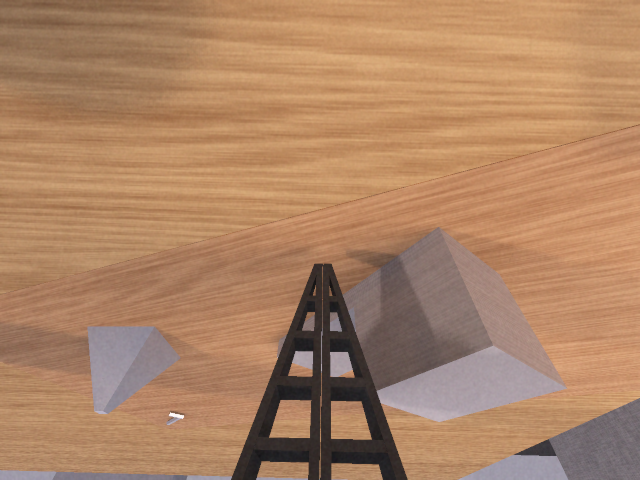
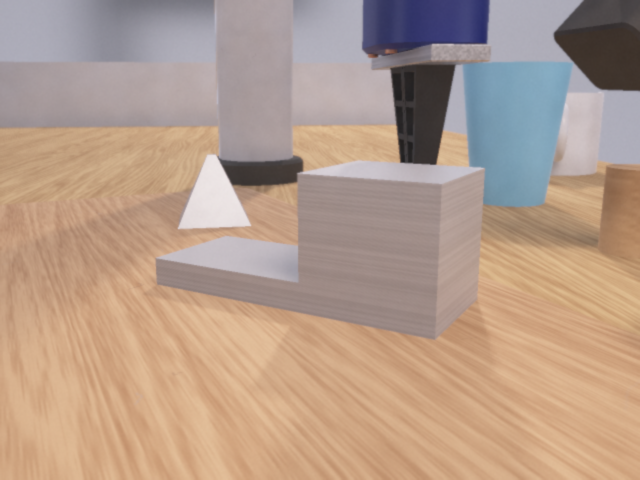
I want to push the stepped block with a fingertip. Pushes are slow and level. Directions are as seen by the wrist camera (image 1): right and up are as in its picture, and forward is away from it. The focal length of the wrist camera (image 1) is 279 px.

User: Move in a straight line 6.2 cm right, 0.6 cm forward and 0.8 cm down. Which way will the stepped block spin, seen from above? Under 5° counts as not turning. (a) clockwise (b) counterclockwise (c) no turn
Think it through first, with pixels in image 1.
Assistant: The push goes from [322, 266] to [462, 283].
In image 1, it goes mostly right.
The center of mass is at [410, 331]. Projected to the push's height, it's at [406, 315].
The push's line passes above the center of mass.
Pushing right, above the center of mass, turns it clockwise.
Answer: a
